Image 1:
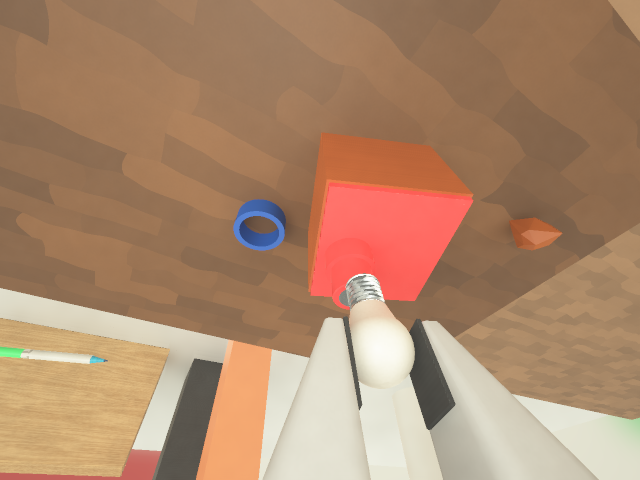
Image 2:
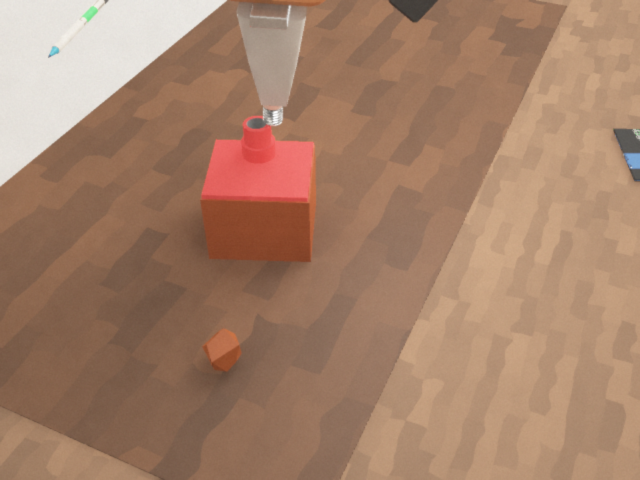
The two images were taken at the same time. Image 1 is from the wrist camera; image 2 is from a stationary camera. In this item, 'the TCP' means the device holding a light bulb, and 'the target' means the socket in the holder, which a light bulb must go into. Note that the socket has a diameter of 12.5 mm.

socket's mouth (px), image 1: (355, 297)
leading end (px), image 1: (362, 284)
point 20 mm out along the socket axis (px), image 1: (363, 346)
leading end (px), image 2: (272, 120)
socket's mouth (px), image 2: (256, 123)
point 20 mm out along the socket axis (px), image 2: (254, 95)
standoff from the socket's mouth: 2 mm
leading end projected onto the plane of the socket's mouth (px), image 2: (273, 123)
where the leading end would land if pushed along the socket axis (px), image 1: (361, 279)

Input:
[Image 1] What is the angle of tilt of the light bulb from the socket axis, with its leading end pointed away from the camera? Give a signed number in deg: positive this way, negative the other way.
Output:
3

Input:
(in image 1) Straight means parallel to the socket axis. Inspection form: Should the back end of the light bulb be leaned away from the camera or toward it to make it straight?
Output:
The back end should be leaned 3° away from the camera.

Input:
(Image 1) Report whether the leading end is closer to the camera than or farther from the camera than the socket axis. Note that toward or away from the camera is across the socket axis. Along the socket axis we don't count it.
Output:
closer

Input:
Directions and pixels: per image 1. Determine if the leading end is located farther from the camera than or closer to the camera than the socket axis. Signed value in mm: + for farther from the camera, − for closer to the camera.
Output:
-10

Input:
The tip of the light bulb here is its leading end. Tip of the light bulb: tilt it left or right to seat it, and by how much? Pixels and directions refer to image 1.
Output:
Right by 2°

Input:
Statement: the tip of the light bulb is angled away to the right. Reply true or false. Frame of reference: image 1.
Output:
false

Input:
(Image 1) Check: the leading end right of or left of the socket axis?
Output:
right

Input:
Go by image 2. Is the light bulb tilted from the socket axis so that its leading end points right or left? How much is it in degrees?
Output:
left, 3 deg
